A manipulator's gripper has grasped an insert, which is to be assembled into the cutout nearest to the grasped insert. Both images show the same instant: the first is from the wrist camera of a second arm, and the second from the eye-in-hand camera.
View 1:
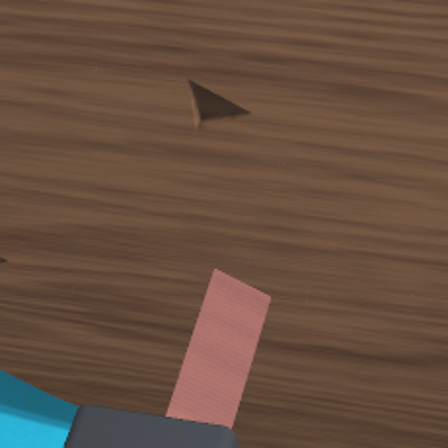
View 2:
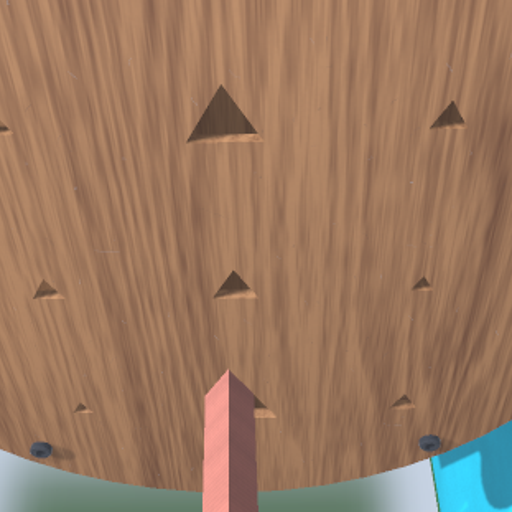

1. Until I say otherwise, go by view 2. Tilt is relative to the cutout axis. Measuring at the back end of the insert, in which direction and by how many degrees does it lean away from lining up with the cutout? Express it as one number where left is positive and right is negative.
-3°
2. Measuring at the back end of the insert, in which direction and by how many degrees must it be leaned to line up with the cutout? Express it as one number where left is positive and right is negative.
+3°
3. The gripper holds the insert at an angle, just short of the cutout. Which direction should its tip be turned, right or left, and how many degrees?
Right, 3 degrees
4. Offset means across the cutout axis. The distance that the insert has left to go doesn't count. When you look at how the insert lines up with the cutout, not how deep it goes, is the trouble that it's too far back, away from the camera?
No
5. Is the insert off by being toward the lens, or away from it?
Toward the lens, 11 mm.
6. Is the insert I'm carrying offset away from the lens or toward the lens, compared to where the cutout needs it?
It's offset toward the lens.
